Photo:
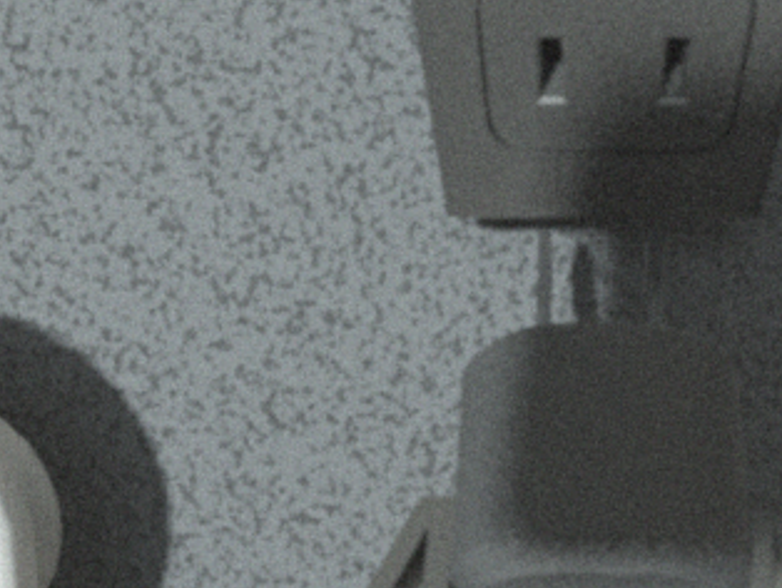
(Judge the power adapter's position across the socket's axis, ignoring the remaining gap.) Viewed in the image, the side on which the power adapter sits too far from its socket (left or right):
Left
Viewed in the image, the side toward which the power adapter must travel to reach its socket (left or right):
Right
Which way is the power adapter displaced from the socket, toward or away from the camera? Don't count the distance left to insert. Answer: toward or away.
away
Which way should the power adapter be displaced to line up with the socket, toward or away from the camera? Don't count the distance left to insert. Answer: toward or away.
toward
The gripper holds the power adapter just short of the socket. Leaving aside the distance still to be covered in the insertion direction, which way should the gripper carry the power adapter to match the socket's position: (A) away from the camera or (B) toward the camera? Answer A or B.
B
